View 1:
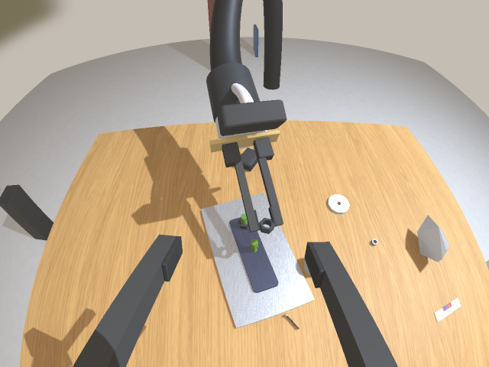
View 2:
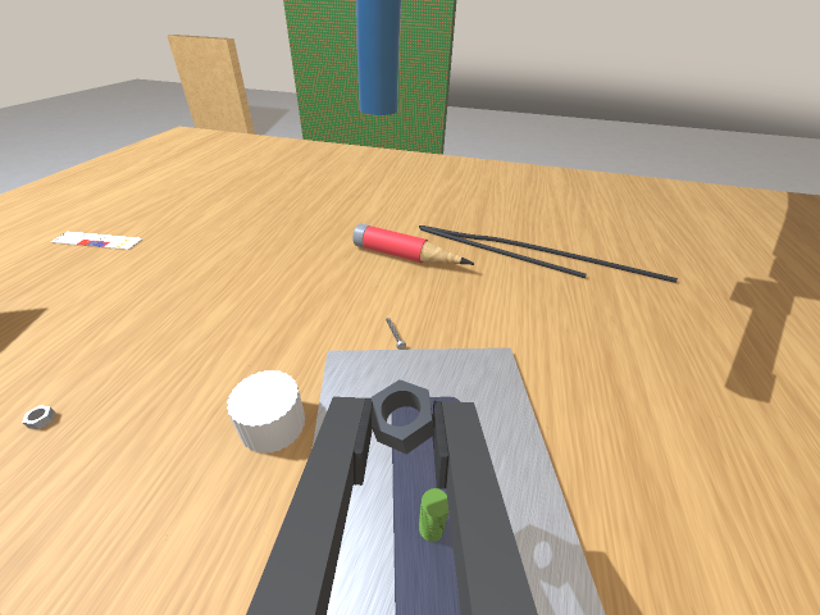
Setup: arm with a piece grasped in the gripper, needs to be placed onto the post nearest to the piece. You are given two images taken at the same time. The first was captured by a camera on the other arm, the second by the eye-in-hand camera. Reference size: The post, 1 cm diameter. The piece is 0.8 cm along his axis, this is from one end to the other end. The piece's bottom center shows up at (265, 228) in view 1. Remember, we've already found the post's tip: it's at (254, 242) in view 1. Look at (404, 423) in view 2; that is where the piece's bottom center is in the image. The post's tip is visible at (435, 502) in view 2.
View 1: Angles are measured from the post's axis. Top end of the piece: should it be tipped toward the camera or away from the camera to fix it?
toward
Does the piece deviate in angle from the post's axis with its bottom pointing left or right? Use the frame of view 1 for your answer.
left
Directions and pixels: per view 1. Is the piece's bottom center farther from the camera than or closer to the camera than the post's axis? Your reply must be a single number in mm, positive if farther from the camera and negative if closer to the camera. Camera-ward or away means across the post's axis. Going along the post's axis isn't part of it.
-0.1
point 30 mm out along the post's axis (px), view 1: (255, 231)
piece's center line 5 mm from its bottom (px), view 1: (266, 225)
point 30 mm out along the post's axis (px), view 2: (443, 457)
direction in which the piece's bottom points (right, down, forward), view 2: [0.13, 0.71, 0.69]
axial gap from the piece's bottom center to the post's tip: 39.8 mm
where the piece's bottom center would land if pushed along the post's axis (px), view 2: (402, 487)
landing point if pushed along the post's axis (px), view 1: (263, 242)
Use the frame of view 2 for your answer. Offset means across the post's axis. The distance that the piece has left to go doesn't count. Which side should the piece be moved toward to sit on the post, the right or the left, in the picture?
right
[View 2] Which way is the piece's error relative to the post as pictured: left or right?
Left
